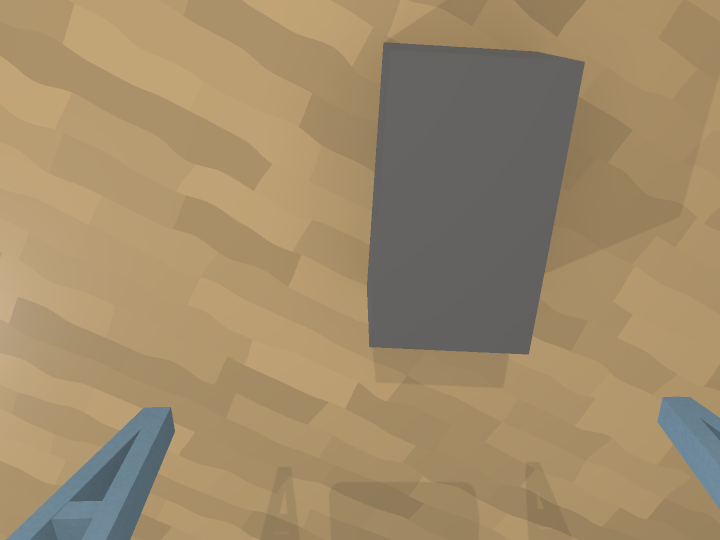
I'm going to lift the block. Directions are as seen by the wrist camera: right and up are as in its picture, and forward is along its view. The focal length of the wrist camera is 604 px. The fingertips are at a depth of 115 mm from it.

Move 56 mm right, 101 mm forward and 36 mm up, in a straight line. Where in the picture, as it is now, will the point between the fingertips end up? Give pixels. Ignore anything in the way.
(547, 247)

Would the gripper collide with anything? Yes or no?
Yes
